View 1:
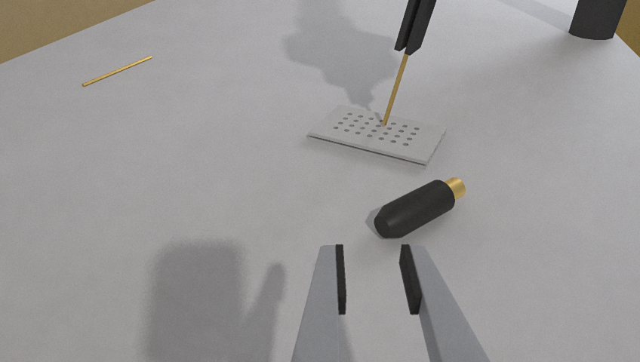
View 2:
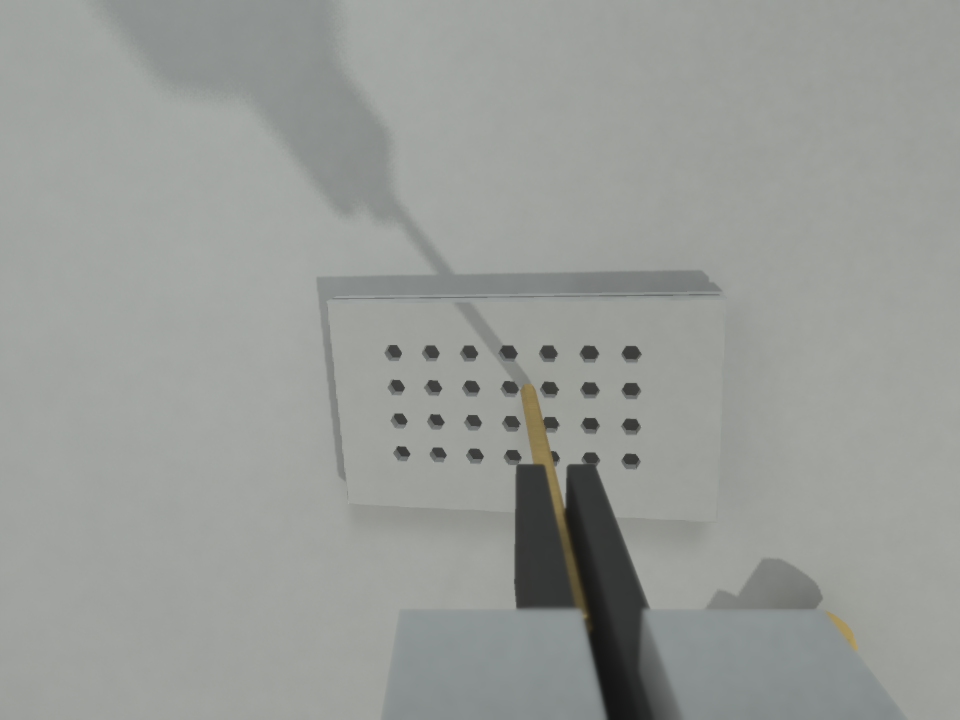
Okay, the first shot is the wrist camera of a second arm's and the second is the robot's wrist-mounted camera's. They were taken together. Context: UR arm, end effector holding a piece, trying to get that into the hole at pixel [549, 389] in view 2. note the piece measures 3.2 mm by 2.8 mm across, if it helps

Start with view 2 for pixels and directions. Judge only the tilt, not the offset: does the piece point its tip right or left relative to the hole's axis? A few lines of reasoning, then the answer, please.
Tip at (527, 390)
30 mm back along its center line: (539, 444)
If it were straight, that would be at (503, 446)
The difference has a component of 33.1 px right
At about 5.99 px/mm, that's 33.1 / 5.99 = 5.5 mm
Its rear end leans asin(5.5 / 30) = 11° that way, so its tip points left
So: Left
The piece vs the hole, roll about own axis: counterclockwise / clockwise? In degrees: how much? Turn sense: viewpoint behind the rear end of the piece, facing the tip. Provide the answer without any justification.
3° clockwise
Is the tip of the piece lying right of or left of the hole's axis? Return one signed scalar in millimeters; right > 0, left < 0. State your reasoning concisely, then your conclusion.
Tip at (527, 390), hole at (549, 389)
Gap along the axis ≈ 1.7 mm
Pushed straight in, it lands at (528, 387)
Its miss has a component of 19.7 px left
Scale that way ≈ 4.83 px/mm
Offset = 19.7 / 4.83 = 4.1 mm
So: -4.1
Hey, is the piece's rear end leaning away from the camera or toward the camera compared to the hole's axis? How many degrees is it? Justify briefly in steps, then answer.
Tip at (527, 390)
30 mm back along its center line: (539, 444)
If it were straight, that would be at (503, 446)
The difference has a component of 14.1 px toward the camera
At about 5.45 px/mm, that's 14.1 / 5.45 = 2.6 mm
Its rear end leans asin(2.6 / 30) = 5° that way, so its tip points away from the camera
So: 5° toward
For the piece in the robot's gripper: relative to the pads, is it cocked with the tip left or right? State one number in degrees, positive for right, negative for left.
0
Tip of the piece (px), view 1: (384, 124)
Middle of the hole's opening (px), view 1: (389, 128)
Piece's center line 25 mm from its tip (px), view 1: (394, 92)
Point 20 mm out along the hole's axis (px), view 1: (391, 101)
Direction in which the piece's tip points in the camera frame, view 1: [-0.17, 0.75, 0.64]
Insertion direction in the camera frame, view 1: [0.02, 0.81, 0.58]
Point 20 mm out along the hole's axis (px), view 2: (536, 424)
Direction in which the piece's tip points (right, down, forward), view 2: [0.00, -0.26, 0.97]
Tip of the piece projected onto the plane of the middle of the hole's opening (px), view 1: (383, 126)
